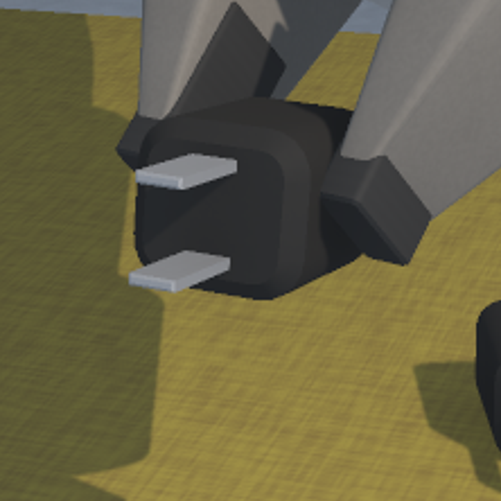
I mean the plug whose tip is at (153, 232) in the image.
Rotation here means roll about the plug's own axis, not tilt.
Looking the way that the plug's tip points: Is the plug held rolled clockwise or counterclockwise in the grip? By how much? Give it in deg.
0°

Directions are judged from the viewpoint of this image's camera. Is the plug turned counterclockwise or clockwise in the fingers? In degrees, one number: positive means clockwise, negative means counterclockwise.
0

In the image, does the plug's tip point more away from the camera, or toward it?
Toward
